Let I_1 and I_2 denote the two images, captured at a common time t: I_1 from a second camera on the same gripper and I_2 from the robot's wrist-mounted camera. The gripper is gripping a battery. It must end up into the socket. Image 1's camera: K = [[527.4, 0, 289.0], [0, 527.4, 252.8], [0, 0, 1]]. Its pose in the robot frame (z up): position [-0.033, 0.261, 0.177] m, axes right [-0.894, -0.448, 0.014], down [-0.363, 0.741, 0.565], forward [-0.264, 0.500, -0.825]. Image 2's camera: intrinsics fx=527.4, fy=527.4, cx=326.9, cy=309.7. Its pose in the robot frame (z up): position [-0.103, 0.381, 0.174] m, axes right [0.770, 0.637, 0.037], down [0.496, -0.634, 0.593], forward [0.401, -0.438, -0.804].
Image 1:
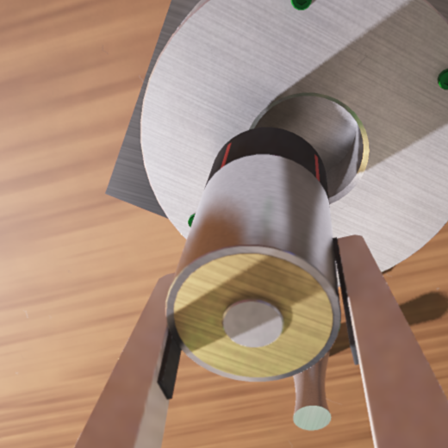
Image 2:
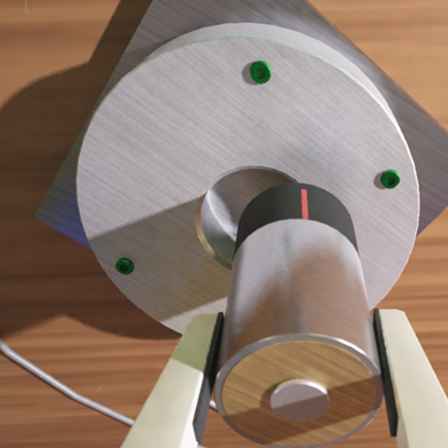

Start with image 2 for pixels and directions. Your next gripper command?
Swing the battery's rear end 2° to the near side, pivoting on its leading end. Move the battery 11.4 mm left and 3.0 mm to the far side. Then push it straight in.
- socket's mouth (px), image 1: (306, 154)
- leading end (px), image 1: (268, 182)
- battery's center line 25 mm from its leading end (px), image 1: (263, 226)
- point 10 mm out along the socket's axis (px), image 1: (307, 169)
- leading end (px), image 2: (296, 236)
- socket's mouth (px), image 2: (257, 225)
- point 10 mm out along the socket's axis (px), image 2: (255, 241)
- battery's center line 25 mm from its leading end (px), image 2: (297, 288)
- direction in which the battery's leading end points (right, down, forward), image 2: [-0.06, -0.62, 0.78]
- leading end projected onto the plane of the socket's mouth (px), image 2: (296, 220)
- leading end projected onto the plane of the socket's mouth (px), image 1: (269, 167)

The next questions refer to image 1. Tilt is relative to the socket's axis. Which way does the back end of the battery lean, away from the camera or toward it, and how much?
Toward the camera, 2 degrees.

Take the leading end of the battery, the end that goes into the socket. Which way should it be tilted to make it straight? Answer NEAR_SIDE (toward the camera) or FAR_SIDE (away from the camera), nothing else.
NEAR_SIDE

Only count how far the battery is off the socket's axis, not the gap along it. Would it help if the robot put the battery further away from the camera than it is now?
No

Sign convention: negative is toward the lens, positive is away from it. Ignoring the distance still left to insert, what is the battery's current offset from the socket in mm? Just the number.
3.8

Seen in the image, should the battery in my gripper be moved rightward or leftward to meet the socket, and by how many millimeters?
Rightward, 11.2 mm
